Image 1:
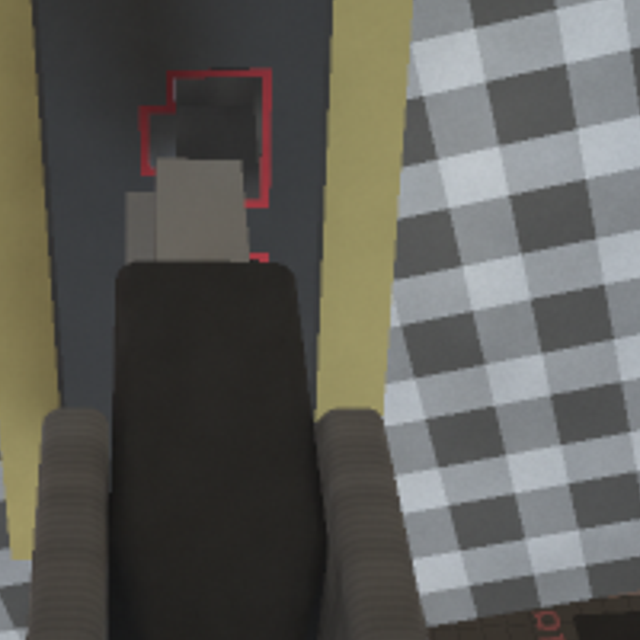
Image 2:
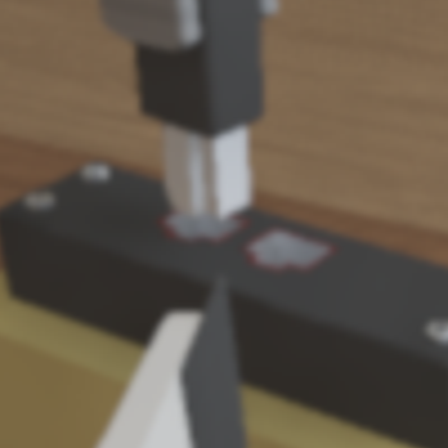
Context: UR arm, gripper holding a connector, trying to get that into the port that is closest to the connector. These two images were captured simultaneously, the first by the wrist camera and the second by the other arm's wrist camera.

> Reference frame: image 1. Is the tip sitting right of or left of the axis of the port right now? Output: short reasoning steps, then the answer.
Tip at (195, 216), port at (218, 140)
Gap along the axis ≈ 5.7 mm
Pushed straight in, it lands at (195, 175)
Its miss has a component of 23.8 px left
Scale that way ≈ 12.16 px/mm
Offset = 23.8 / 12.16 = 2.0 mm
Answer: left

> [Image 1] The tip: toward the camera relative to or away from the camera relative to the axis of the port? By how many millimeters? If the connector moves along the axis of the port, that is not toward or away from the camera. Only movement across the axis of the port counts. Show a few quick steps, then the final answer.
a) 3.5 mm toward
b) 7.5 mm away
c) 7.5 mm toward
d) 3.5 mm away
Image 1: tip at (195, 216), port at (218, 140)
Image 2: tip at (208, 201), port at (204, 222)
Let g be the gap along the axis, d the offset away from image 1's camera, and s the offset to the right in image 1
s ≈ -2.0 mm
In image 1 it looks 6.0 mm out along the axis: 0.55 g + 0.84 d + 0.01 s = 6.0
In image 2 it looks 3.3 mm out along the axis: 0.89 g - 0.32 d + 0.32 s = 3.3
Solving: g = 5.7 mm, d = 3.5 mm
Answer: d

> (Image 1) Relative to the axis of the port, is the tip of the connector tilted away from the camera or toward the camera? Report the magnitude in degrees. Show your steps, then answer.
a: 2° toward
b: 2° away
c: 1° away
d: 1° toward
Tip at (195, 216)
30 mm back along its center line: (208, 511)
If it were straight, that would be at (196, 496)
The difference has a component of 14.6 px away from the camera
At about 11.37 px/mm, that's 14.6 / 11.37 = 1.3 mm
Its tail end leans asin(1.3 / 30) = 2° that way, so its tip points toward the camera
Answer: a

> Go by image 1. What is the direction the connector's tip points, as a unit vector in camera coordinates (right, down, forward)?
[0.00, -0.55, 0.84]

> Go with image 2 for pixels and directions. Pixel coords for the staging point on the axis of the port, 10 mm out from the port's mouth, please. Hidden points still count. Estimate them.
(197, 167)

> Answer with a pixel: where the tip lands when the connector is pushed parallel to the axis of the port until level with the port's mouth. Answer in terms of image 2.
(212, 232)
